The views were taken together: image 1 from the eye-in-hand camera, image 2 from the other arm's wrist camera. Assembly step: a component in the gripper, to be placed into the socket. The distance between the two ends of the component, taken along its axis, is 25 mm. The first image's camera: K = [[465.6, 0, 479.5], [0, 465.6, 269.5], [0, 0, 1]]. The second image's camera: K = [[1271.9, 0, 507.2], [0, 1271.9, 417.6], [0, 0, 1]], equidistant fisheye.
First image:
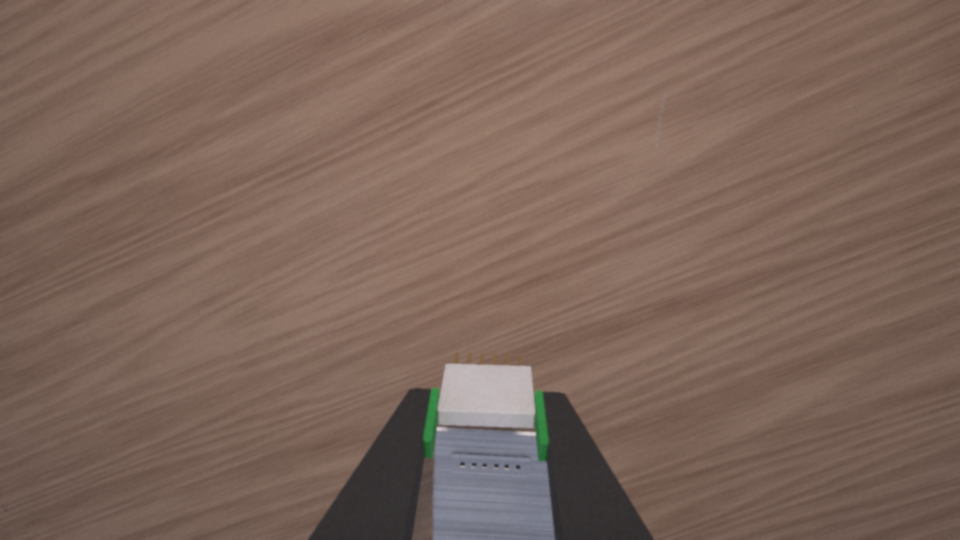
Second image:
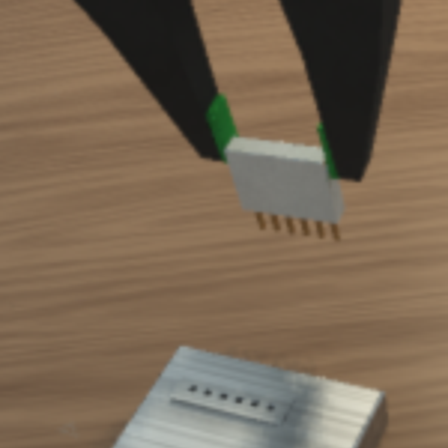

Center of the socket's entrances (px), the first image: (490, 466)
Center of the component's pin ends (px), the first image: (488, 355)
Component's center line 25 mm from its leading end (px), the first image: (486, 418)
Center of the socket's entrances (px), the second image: (231, 397)
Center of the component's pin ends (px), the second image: (299, 233)
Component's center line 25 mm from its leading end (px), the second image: (277, 150)
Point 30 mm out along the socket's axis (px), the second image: (205, 284)
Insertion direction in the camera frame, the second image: [0.00, 0.67, 0.74]
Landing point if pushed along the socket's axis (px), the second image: (303, 261)
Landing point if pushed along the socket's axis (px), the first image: (489, 343)

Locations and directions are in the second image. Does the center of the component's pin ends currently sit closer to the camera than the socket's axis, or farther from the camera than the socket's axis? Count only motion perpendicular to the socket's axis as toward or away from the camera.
Farther

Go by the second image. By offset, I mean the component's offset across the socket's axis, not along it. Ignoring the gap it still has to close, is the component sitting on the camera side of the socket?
No

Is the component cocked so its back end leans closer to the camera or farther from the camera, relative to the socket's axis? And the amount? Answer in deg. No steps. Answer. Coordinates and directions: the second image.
Closer, 7°

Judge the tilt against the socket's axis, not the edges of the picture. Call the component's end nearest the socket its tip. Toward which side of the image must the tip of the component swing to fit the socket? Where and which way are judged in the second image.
Left

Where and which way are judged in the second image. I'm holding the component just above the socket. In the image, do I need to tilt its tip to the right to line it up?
No

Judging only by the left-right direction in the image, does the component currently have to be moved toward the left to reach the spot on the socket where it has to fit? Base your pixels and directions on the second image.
Yes

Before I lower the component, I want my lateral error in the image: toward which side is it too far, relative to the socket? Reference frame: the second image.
The right.

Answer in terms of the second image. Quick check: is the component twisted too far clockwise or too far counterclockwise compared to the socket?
counterclockwise
